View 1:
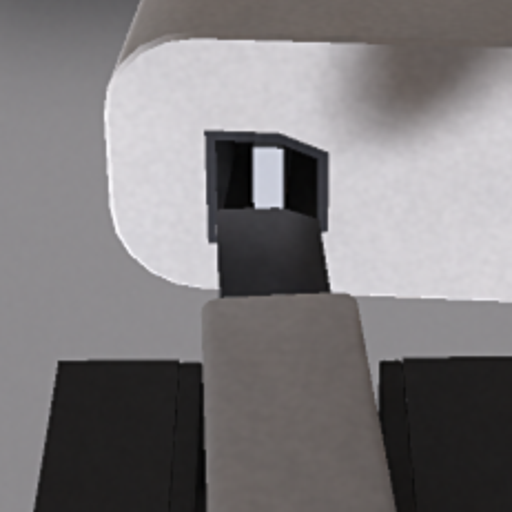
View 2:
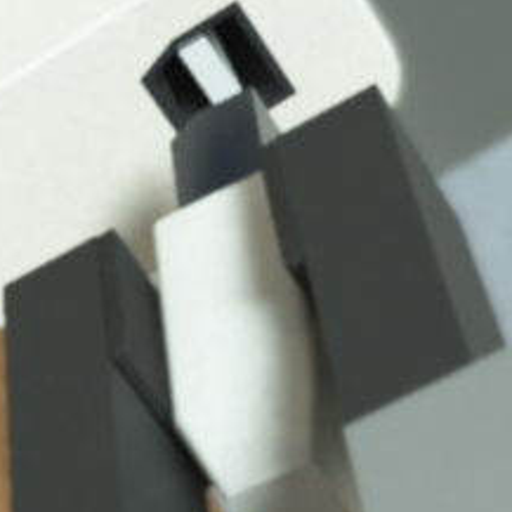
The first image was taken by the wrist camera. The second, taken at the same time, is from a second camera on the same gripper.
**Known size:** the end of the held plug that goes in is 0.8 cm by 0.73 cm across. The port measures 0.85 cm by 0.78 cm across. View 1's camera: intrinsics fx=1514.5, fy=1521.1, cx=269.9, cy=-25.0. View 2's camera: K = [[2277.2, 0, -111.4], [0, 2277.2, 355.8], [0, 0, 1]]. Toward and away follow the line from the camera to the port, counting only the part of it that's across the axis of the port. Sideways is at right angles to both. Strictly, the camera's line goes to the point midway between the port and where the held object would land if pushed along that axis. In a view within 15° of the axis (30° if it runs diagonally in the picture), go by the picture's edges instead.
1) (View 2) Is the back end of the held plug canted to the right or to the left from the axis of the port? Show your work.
Tip at (231, 144)
30 mm back along its center line: (278, 423)
If it were straight, that would be at (343, 395)
The difference has a component of 70.9 px to the left
At about 16.08 px/mm, that's 70.9 / 16.08 = 4.4 mm
Its back end leans asin(4.4 / 30) = 8° that way, so its tip points to the right
=> Left
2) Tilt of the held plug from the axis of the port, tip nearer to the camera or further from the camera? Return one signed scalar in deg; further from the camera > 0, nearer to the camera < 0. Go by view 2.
-1
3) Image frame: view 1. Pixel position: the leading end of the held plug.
(268, 253)
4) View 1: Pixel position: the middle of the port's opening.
(267, 189)
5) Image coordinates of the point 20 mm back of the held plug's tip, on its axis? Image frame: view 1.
(288, 450)
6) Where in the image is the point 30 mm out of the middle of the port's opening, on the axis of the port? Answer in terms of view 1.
(222, 466)
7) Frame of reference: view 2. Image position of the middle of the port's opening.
(214, 79)
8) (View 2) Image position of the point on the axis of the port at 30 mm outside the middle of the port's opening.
(318, 309)
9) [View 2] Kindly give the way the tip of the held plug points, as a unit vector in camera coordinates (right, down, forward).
[0.01, -0.66, 0.75]
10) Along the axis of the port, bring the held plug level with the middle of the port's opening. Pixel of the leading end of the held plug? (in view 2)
(205, 85)
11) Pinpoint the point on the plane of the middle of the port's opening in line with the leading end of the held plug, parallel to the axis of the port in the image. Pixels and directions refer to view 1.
(277, 189)
